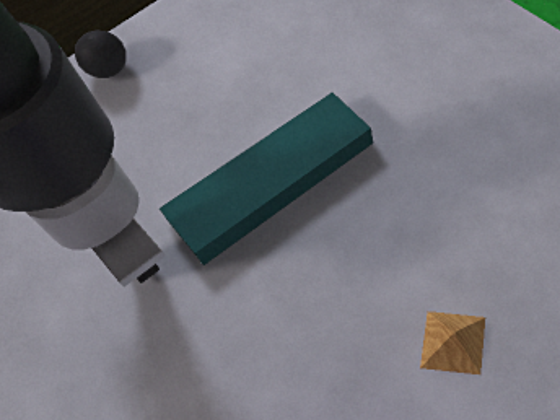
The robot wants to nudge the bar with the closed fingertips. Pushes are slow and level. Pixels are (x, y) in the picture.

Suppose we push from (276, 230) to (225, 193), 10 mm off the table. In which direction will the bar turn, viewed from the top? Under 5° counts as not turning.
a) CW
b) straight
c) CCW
a
